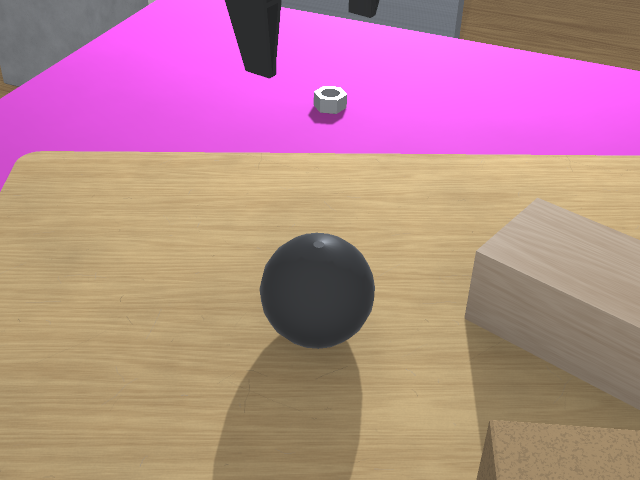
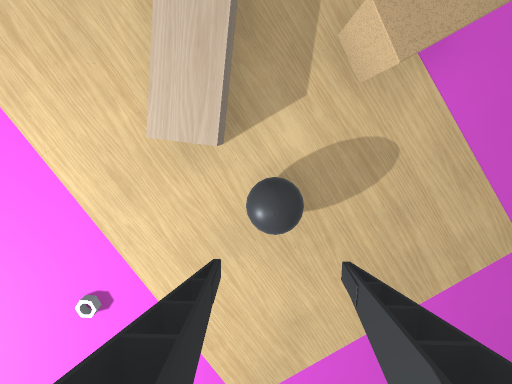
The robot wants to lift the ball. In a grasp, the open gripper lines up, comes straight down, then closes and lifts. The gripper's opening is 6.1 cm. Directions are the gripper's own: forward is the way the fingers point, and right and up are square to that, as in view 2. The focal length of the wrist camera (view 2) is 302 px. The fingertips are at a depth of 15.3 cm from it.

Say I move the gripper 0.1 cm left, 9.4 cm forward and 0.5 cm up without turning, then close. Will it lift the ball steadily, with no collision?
No

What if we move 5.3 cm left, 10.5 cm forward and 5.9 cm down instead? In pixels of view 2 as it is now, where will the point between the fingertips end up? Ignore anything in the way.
(213, 277)

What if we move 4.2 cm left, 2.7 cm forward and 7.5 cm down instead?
(210, 357)

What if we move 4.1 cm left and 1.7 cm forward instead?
(207, 255)

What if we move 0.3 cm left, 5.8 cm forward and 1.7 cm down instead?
(271, 255)

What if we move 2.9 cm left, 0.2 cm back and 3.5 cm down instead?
(223, 330)

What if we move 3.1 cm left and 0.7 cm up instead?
(219, 255)

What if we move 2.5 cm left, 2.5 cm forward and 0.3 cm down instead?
(236, 254)

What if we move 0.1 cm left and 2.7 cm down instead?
(278, 317)
